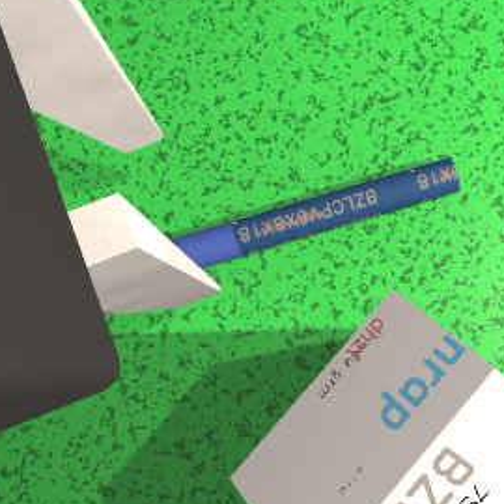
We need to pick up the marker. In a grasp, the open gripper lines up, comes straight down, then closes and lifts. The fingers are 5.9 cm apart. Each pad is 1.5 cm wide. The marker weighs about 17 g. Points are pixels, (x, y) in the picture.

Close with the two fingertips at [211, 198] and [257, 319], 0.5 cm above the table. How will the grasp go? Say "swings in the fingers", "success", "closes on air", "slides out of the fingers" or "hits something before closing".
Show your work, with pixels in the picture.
Way in: clear.
The fingers overlap it by 1.1 cm from their tips.
Width at the pads: 1.5 cm
Once gripped, the pads press on it head-on.
Weight: about 17 g
Center of mass: [303, 219], 3.3 cm horizontally from the middle of where it's gripped
The pads can hold that.
Answer: success
